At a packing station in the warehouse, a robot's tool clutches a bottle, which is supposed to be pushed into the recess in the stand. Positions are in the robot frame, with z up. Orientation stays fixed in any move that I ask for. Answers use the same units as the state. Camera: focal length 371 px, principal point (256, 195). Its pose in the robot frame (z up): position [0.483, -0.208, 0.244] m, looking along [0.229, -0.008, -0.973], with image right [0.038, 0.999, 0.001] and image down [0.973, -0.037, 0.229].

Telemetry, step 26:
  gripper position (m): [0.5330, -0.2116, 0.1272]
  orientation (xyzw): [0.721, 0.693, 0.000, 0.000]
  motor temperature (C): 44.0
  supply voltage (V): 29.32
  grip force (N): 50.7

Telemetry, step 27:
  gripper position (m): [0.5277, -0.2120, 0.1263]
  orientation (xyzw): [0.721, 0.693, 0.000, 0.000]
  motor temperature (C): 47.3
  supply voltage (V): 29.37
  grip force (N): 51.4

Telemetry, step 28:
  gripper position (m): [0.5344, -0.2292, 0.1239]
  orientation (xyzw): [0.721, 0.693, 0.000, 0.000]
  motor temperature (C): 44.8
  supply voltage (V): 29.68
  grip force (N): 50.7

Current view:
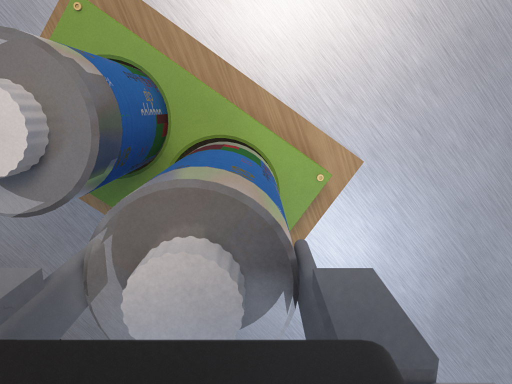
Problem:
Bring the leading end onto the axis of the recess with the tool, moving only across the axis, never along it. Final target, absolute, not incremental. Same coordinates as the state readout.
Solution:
[0.5341, -0.2313, 0.1239]
